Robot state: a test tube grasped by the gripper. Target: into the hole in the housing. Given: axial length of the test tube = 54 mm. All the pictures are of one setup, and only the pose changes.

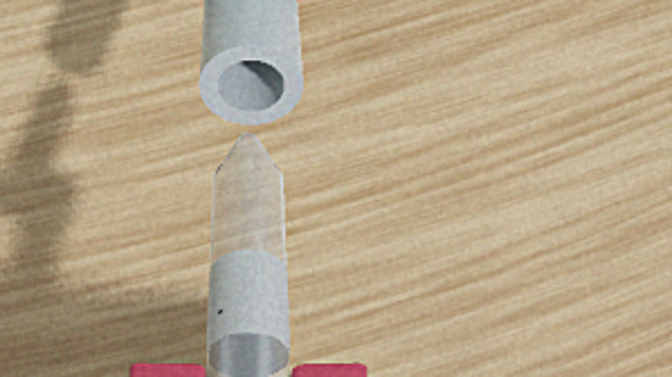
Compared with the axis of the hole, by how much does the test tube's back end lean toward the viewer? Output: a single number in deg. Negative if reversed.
0
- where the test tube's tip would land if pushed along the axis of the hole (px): (247, 93)
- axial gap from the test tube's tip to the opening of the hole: 11 mm

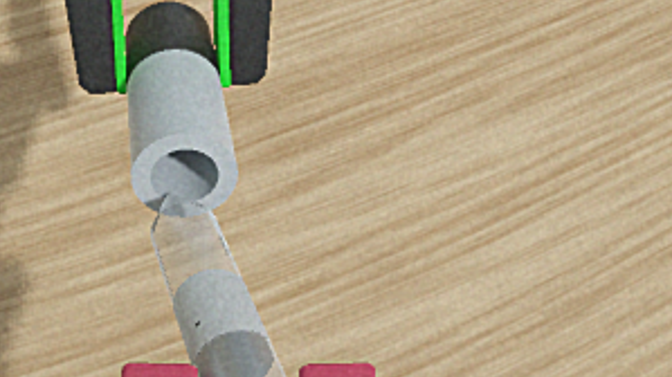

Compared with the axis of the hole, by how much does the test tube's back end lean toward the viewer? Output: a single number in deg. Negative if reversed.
7
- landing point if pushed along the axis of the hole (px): (172, 198)
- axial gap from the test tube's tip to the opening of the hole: 0 mm

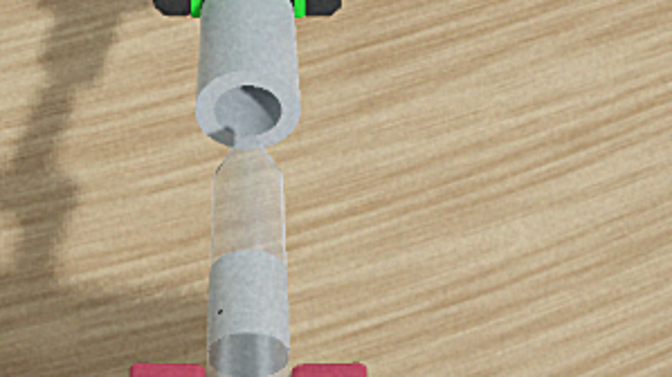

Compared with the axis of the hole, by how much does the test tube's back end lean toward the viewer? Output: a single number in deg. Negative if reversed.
0
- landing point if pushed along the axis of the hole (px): (247, 111)
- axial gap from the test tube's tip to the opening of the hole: 6 mm

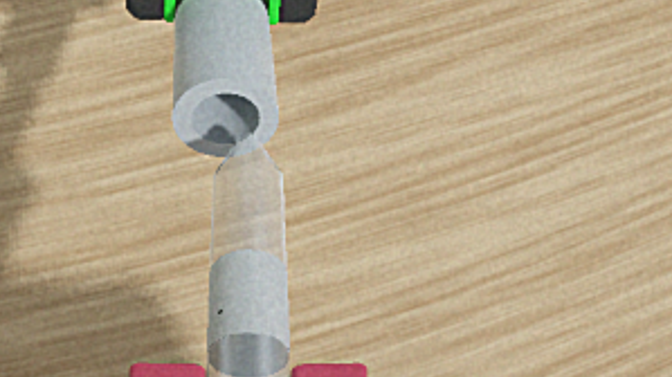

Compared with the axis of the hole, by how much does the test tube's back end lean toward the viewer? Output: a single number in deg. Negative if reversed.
0
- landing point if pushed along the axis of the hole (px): (246, 118)
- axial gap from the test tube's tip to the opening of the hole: 5 mm
